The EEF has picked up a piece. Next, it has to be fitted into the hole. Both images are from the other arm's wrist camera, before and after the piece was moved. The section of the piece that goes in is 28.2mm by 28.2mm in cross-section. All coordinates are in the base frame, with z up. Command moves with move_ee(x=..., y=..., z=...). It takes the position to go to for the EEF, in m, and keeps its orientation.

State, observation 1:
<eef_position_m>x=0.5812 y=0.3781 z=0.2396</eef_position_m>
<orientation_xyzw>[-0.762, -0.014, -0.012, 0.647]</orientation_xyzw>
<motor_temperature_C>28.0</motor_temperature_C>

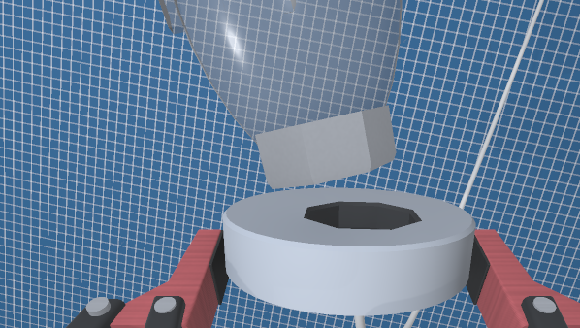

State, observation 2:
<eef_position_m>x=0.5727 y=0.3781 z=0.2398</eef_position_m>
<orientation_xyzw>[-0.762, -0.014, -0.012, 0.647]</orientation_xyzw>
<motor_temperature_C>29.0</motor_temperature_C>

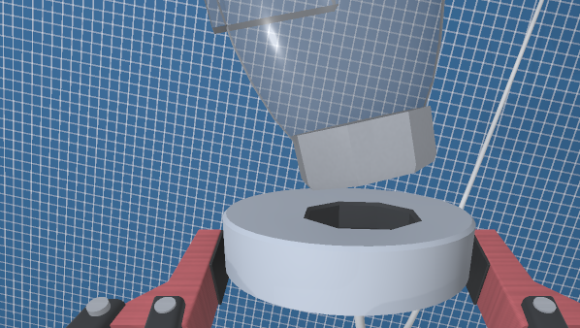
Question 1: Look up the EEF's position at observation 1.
x=0.5812 y=0.3781 z=0.2396
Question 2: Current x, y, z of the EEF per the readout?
x=0.5727 y=0.3781 z=0.2398
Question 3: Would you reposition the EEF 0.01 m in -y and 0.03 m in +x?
move_ee(x=0.6027, y=0.3681, z=0.2398)
